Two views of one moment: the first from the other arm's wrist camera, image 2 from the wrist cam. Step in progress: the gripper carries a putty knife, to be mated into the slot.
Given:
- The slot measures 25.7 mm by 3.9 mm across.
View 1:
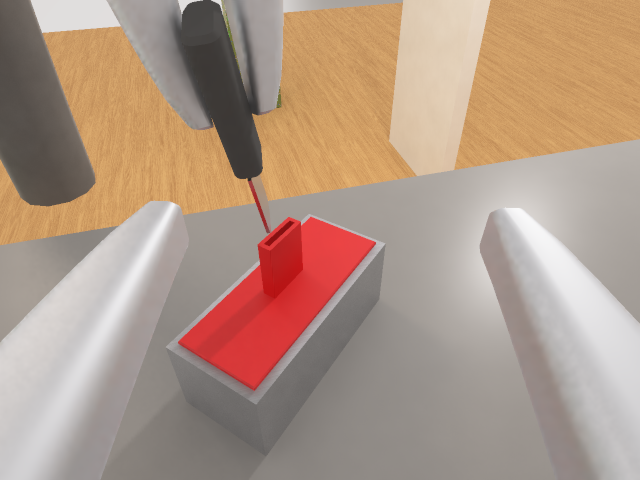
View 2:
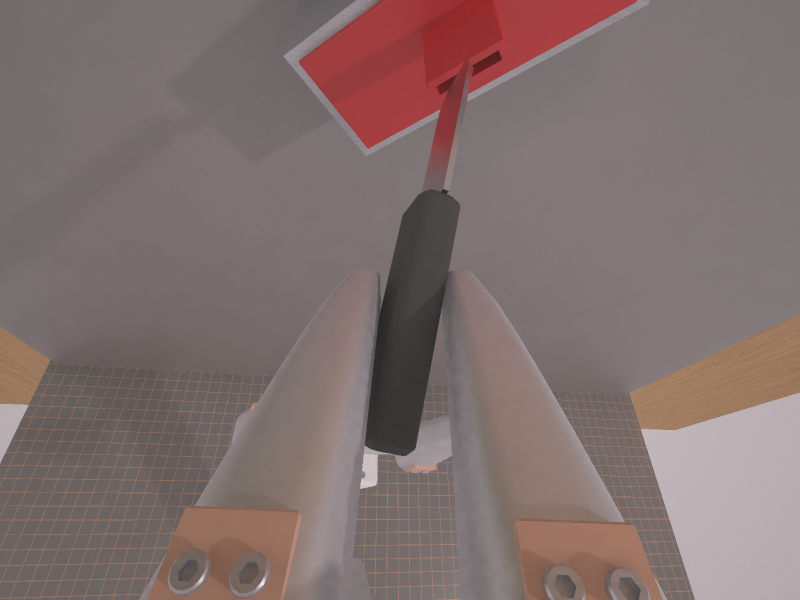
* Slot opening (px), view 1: (279, 232)
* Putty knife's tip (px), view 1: (269, 223)
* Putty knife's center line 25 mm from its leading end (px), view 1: (261, 198)
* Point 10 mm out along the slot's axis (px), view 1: (278, 219)
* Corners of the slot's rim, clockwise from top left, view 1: (263, 243), (289, 220), (294, 222), (269, 246)
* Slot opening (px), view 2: (467, 73)
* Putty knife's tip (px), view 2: (458, 74)
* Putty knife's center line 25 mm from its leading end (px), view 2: (446, 131)
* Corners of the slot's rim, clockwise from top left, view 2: (435, 86), (498, 50), (502, 59), (439, 95)
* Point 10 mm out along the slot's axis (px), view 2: (470, 88)
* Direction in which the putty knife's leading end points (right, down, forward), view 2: [0.20, -0.94, 0.28]
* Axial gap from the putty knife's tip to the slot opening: 6.6 mm
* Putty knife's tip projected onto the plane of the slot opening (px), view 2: (457, 64)
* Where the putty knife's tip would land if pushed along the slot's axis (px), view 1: (270, 231)

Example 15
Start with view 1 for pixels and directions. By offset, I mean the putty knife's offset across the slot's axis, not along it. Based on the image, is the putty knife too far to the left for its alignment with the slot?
Yes

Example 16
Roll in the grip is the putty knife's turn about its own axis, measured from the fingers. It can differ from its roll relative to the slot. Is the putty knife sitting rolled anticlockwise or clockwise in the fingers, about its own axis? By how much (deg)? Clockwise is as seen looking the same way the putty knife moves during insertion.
20° clockwise

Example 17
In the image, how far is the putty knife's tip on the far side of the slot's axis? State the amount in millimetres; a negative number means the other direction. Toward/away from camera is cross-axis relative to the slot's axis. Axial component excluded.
1.8

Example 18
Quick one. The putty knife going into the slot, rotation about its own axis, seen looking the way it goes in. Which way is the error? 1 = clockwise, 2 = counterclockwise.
2

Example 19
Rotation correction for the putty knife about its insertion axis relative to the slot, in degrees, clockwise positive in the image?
+39

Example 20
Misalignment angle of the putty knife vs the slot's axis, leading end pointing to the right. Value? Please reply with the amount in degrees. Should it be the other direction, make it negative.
7

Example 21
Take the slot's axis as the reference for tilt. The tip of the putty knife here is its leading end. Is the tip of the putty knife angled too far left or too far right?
Too far right

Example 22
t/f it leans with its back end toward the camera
true

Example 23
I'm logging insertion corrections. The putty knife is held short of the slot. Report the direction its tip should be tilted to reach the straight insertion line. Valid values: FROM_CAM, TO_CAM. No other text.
TO_CAM

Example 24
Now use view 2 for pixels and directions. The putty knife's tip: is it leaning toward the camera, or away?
toward

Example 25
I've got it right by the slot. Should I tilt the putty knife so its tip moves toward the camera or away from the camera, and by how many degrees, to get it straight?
Tip away from the camera, 11°

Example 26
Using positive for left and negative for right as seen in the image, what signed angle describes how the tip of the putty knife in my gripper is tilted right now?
-16°

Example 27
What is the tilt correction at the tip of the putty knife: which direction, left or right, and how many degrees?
Left, 16°
